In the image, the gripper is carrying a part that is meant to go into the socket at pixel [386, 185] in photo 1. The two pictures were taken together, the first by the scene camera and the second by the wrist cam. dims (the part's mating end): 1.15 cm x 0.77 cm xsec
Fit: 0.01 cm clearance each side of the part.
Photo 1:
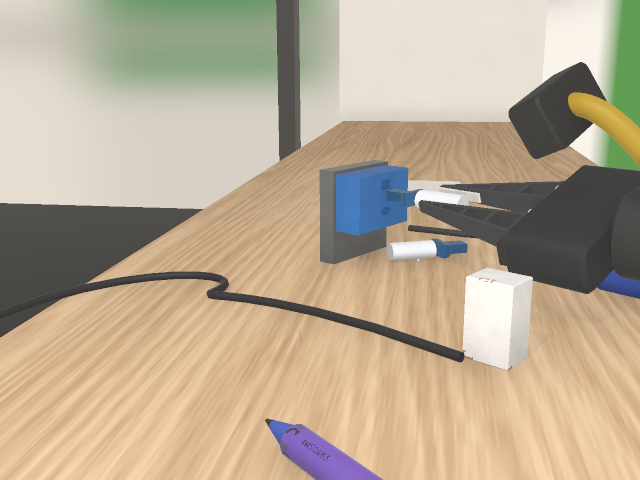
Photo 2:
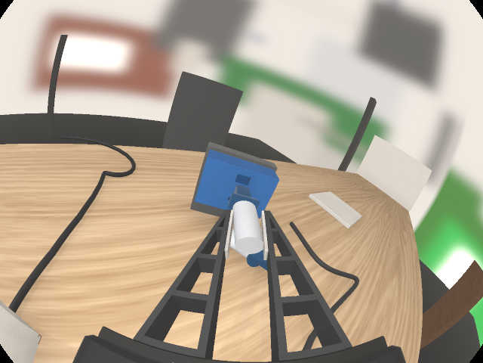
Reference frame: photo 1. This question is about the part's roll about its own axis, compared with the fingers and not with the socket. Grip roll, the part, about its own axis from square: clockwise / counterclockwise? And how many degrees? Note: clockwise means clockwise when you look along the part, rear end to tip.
Clockwise, 20°
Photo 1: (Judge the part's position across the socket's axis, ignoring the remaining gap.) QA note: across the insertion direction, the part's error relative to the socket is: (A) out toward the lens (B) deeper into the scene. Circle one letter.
B
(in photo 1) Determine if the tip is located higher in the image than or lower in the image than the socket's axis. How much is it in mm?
Lower, 7.0 mm
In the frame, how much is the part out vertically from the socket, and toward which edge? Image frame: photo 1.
7.0 mm, toward the bottom edge
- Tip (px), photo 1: (390, 194)
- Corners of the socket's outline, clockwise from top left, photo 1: (381, 181), (390, 179), (390, 189), (381, 191)
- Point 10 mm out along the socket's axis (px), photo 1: (396, 186)
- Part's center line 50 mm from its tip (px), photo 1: (444, 202)
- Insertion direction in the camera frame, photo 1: [-0.76, -0.16, 0.64]
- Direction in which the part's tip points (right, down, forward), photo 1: [-0.76, -0.16, 0.63]
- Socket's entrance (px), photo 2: (242, 180)
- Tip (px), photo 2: (241, 189)
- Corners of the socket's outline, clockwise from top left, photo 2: (238, 174), (250, 178), (247, 185), (235, 182)
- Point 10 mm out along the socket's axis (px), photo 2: (243, 185)
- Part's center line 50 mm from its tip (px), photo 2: (247, 228)
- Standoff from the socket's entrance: 3.9 mm
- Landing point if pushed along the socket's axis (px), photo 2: (241, 187)
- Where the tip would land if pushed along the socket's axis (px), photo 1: (386, 194)
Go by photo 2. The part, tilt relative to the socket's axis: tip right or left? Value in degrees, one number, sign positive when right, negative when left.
0
